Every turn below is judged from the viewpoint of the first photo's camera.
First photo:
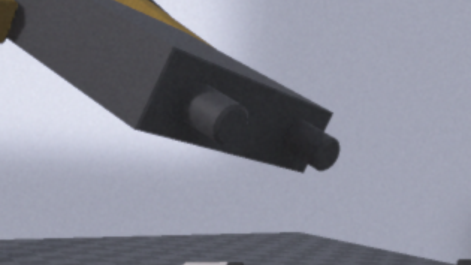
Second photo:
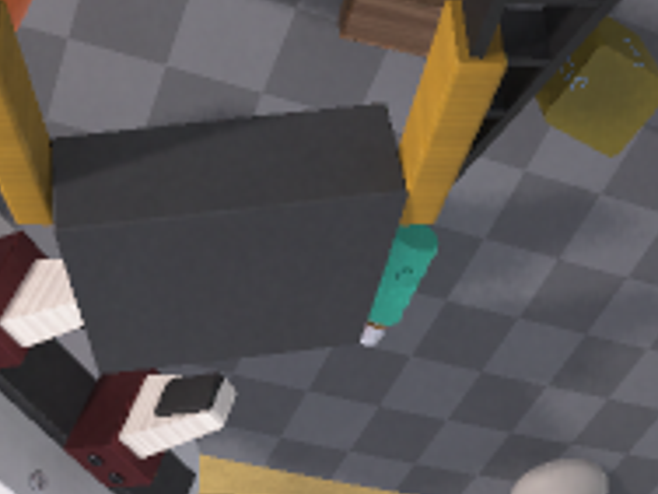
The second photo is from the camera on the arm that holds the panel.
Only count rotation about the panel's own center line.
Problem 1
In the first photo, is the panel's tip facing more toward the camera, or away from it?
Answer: Toward
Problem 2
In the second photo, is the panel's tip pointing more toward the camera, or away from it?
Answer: Away
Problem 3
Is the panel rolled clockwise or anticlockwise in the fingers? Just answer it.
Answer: Clockwise
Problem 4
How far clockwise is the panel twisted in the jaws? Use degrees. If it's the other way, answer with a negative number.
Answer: 7.3
